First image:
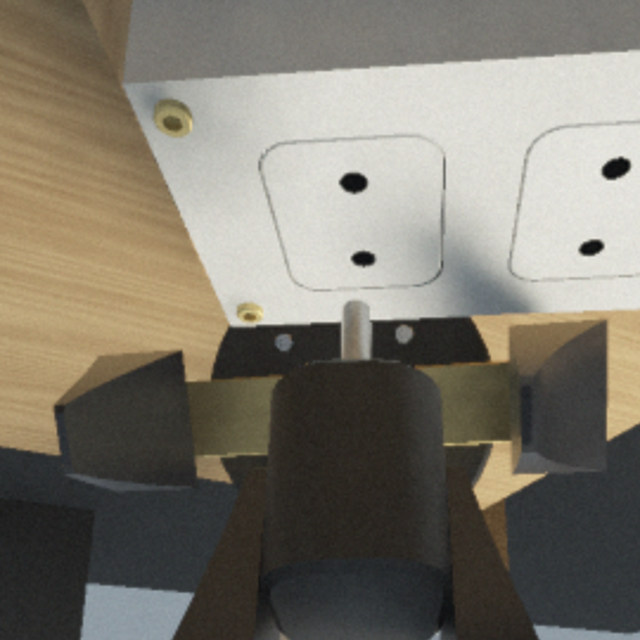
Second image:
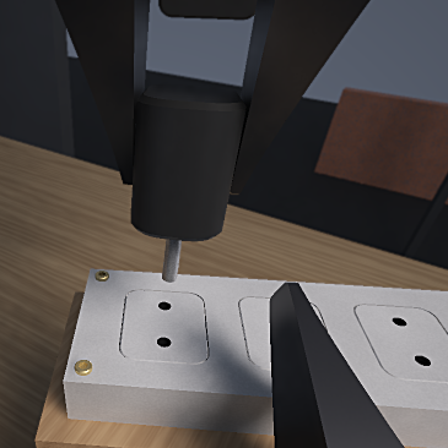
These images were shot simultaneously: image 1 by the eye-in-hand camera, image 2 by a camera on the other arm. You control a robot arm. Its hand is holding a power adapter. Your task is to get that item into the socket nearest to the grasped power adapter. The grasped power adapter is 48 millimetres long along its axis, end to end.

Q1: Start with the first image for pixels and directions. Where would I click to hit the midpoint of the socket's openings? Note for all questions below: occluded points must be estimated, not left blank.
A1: (359, 223)
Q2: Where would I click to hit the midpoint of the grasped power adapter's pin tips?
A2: (357, 347)
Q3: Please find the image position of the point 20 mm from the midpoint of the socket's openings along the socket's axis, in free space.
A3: (358, 321)
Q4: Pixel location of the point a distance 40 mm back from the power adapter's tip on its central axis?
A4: (358, 567)
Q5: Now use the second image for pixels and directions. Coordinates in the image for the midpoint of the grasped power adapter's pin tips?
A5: (170, 265)
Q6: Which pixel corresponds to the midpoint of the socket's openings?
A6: (164, 323)
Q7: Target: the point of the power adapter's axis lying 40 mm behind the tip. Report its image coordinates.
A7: (188, 126)
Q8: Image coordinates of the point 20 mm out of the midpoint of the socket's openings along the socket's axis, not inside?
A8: (169, 277)
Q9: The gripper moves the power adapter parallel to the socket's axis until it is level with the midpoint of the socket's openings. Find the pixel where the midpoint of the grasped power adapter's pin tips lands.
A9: (163, 323)
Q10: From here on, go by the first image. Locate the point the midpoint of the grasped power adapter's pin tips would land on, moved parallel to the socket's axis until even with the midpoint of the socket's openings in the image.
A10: (358, 223)
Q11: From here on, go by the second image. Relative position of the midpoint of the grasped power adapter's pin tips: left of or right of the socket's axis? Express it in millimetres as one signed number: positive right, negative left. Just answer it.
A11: -0.2
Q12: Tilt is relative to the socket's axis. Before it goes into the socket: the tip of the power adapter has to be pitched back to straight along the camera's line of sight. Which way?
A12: Away from the lens
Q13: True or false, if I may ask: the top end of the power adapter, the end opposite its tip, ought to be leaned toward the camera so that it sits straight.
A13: True
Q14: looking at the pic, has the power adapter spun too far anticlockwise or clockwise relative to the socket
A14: clockwise
